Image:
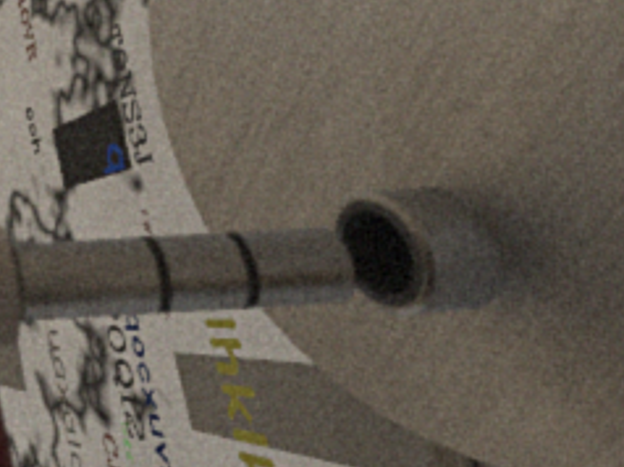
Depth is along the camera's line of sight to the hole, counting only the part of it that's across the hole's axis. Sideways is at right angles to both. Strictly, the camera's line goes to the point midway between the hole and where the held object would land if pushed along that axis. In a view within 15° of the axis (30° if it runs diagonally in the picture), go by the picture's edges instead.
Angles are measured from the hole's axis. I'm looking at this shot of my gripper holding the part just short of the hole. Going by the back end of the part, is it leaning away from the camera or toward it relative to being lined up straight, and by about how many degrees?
Away from the camera, 12°
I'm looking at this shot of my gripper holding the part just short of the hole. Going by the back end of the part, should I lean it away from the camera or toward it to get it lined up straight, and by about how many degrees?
Toward the camera, 12°
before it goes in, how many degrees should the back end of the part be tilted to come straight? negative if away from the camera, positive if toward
+12°
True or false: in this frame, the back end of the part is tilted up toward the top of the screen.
True
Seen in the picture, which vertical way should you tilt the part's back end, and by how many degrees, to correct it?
Down, 2°
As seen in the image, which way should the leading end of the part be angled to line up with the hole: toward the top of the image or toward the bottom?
top
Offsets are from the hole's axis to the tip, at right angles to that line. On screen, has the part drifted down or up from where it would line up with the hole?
Down
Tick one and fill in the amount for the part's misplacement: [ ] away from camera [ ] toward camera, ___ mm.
Away from camera, 2 mm
